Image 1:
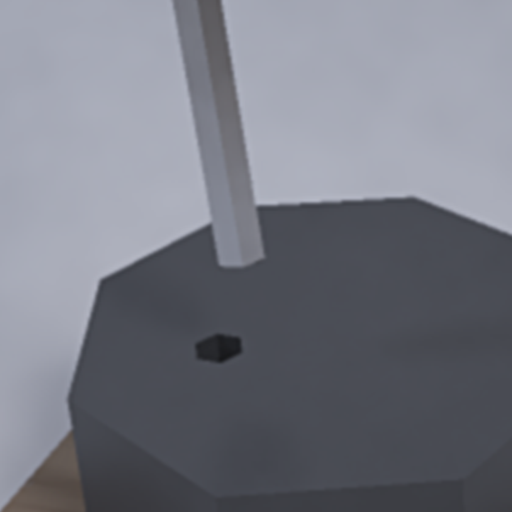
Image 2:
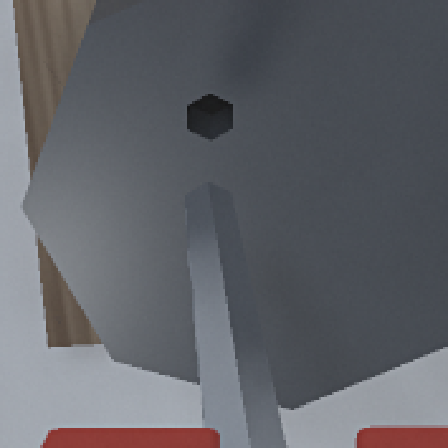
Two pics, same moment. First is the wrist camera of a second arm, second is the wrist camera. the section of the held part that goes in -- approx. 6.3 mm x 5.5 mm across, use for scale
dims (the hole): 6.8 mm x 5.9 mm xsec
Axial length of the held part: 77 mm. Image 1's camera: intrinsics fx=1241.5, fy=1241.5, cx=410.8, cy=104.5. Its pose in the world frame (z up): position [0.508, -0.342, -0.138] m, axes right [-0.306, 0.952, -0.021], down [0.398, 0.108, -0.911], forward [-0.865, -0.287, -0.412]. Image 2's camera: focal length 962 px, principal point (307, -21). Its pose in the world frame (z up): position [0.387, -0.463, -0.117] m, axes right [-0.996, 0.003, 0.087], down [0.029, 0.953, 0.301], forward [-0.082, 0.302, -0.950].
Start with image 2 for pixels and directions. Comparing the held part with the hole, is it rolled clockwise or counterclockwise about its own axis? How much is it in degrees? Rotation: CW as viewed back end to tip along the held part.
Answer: 0°
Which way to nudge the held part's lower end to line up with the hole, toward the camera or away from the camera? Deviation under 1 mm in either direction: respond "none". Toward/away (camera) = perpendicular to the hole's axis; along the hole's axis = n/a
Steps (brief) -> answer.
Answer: Image 2: tip at (208, 205), hole at (210, 117)
Image 1: tip at (241, 259), hole at (218, 348)
Let g be the gap along the axis, d the offset away from image 2's camera, and s the offset to the right in image 2
s ≈ 0.0 mm
In image 2 it looks 10.2 mm out along the axis: 0.43 g + 0.9 d = 10.2
In image 1 it looks 10.2 mm out along the axis: 0.82 g - 0.3 d + 0.48 s = 10.2
Solving: g = 14.1 mm, d = 4.6 mm
=> toward
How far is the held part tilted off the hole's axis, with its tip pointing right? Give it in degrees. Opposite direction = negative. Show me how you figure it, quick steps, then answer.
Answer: Tip at (208, 205)
30 mm back along its center line: (229, 346)
If it were straight, that would be at (204, 385)
The difference has a component of 24.3 px right
At about 11.56 px/mm, that's 24.3 / 11.56 = 2.1 mm
Its back end leans asin(2.1 / 30) = 4° that way, so its tip points left
=> -4
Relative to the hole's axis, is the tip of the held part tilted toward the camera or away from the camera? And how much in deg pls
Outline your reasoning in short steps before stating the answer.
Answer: Tip at (208, 205)
30 mm back along its center line: (229, 346)
If it were straight, that would be at (204, 385)
The difference has a component of 36.5 px toward the camera
At about 9.6 px/mm, that's 36.5 / 9.6 = 3.8 mm
Its back end leans asin(3.8 / 30) = 7° that way, so its tip points away from the camera
=> away, 7°
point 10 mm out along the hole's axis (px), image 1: (212, 281)
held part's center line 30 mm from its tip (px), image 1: (201, 23)
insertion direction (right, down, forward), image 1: [0.02, 0.91, 0.41]
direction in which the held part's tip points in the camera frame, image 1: [0.11, 0.95, 0.31]
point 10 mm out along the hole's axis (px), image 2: (209, 153)
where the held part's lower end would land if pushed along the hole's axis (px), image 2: (209, 148)
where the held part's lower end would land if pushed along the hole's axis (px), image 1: (250, 355)
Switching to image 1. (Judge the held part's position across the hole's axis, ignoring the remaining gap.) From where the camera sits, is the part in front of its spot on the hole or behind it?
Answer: in front
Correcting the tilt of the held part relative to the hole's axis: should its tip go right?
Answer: no
